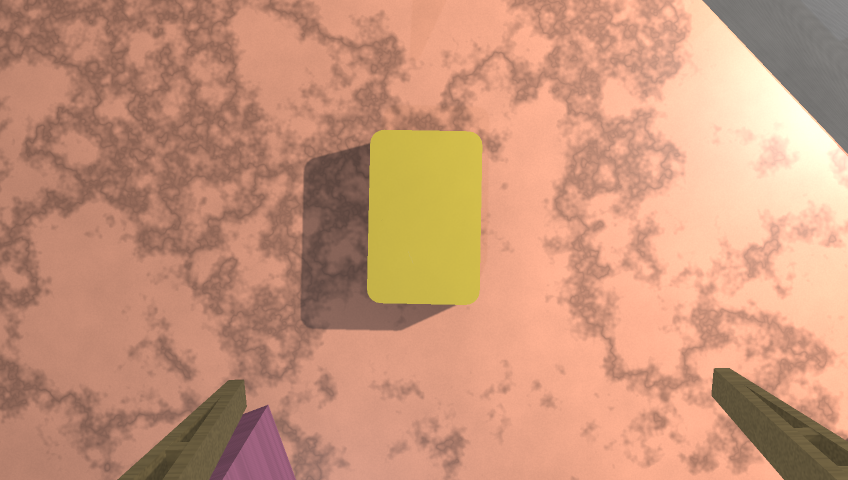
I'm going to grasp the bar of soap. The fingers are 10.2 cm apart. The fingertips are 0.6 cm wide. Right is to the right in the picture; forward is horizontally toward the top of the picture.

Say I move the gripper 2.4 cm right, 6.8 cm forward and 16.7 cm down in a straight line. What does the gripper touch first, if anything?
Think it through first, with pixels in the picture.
Path of the gripper's tip: (478, 387) to (500, 174)
Height above the table: 17.3 cm to 0.6 cm
After 16.3 cm, a finger hits the bar of soap at (388, 195).
Answer: The bar of soap
